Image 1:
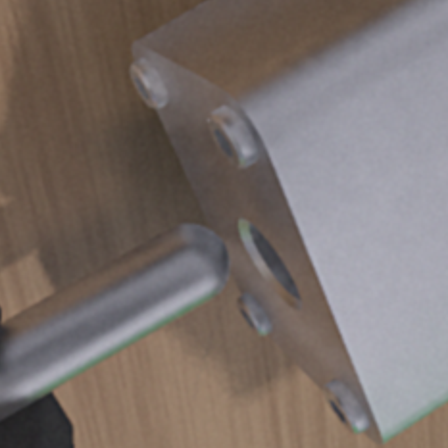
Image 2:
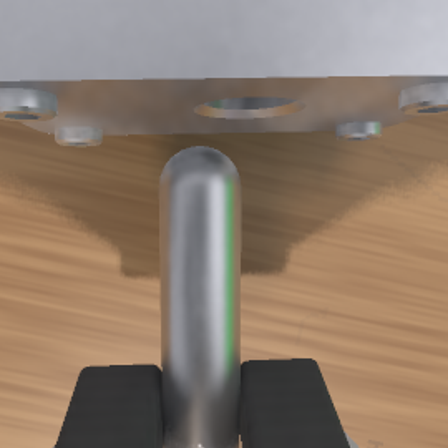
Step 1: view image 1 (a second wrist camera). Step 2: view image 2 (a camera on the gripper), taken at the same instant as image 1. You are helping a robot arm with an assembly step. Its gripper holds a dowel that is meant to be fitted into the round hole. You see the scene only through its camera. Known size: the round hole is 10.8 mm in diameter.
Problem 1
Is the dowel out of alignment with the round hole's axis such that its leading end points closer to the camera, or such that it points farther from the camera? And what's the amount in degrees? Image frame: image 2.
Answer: Closer, 1°
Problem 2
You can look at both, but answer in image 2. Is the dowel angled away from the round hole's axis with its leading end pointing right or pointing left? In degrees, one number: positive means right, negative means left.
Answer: +1
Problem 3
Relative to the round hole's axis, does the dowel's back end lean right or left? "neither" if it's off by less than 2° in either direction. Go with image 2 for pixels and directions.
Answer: neither
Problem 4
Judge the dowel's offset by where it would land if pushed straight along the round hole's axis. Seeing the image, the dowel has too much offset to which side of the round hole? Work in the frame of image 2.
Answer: The left
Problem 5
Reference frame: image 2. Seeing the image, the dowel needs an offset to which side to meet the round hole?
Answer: The right
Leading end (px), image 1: (223, 244)
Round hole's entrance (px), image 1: (268, 264)
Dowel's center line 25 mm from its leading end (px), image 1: (35, 351)
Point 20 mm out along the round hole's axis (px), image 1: (127, 351)
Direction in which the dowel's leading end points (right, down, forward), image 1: [0.88, -0.47, 0.09]
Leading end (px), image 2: (199, 147)
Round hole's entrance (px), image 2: (249, 109)
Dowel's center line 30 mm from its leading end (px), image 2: (201, 399)
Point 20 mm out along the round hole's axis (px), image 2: (252, 284)
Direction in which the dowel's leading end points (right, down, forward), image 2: [0.00, -0.99, -0.12]
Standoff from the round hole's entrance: 0.004 m
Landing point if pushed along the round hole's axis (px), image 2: (199, 110)
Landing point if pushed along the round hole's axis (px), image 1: (252, 227)
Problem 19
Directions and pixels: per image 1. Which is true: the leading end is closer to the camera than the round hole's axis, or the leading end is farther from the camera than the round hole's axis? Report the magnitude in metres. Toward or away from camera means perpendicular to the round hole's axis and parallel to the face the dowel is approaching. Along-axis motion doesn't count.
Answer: Closer, 0.003 m
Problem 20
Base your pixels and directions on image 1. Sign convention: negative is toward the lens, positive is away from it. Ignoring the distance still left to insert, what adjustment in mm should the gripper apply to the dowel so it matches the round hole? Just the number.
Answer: 3
